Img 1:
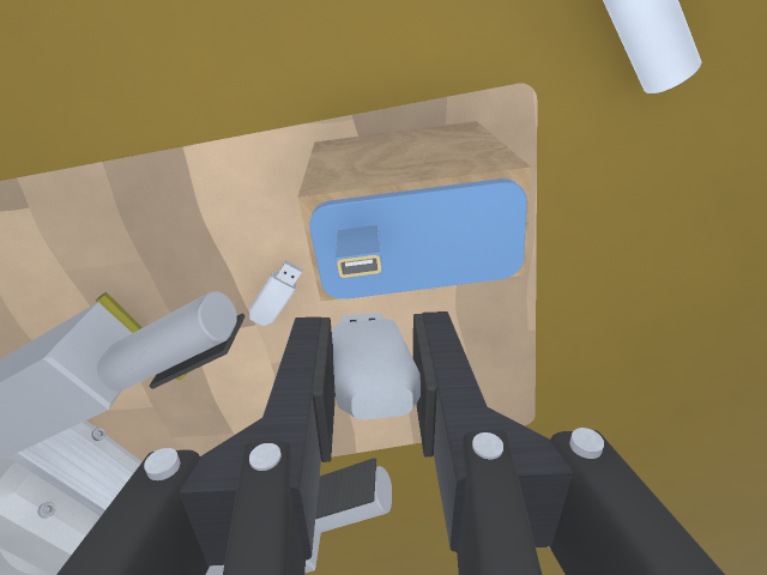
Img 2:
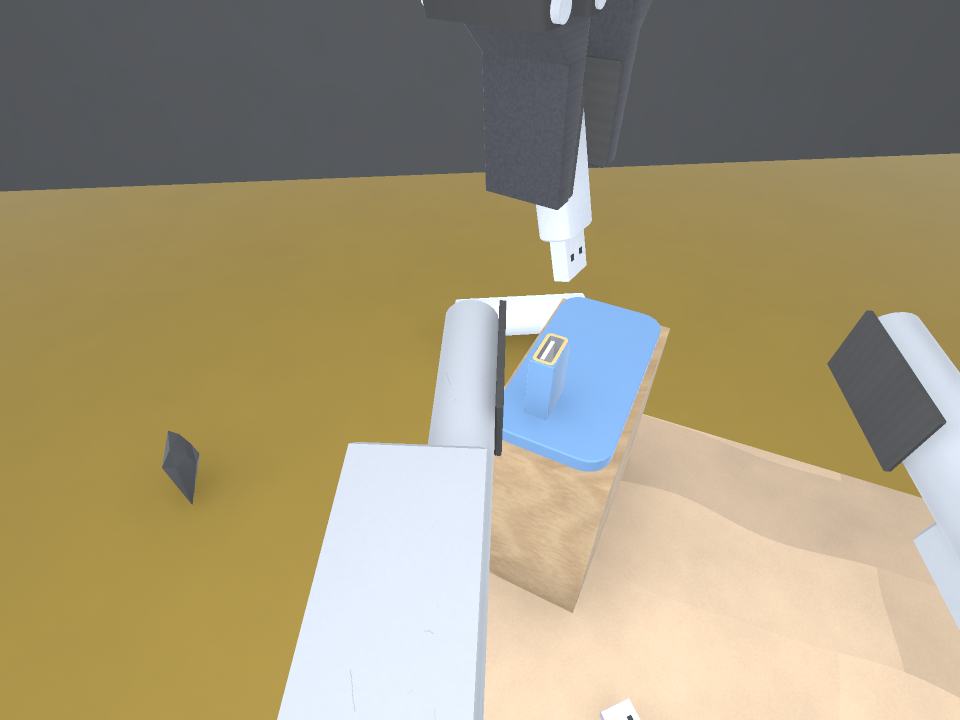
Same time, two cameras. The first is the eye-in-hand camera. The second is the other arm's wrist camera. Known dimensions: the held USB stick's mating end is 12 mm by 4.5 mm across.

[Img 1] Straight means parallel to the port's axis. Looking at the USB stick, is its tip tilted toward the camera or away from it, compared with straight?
away

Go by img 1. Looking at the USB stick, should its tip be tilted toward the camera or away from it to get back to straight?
toward

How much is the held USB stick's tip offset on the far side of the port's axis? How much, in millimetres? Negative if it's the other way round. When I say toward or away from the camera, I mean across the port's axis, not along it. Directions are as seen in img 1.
+3.0

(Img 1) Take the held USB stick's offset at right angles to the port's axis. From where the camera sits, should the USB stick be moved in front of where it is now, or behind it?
in front

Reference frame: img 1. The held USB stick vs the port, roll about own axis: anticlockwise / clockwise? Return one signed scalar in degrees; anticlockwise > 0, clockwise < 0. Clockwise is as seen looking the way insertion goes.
-5

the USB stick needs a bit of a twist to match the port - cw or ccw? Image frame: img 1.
ccw

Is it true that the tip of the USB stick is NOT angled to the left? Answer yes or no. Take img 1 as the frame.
no

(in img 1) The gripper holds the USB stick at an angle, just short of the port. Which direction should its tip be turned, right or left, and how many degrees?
Right, 4 degrees
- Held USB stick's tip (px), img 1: (361, 320)
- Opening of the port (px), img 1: (359, 266)
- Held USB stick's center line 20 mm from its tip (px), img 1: (368, 346)
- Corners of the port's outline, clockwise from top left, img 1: (340, 262), (376, 257), (378, 270), (342, 274)
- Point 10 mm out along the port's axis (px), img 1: (359, 280)
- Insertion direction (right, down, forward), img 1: [-0.06, -0.51, 0.86]
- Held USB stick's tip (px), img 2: (570, 273)
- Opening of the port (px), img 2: (550, 348)
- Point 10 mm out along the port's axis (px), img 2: (553, 323)
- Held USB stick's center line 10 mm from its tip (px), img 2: (567, 238)
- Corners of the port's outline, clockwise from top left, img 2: (550, 335), (565, 339), (551, 363), (535, 358)
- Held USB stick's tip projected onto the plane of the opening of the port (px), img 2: (559, 351)
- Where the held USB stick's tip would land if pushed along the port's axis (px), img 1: (360, 273)
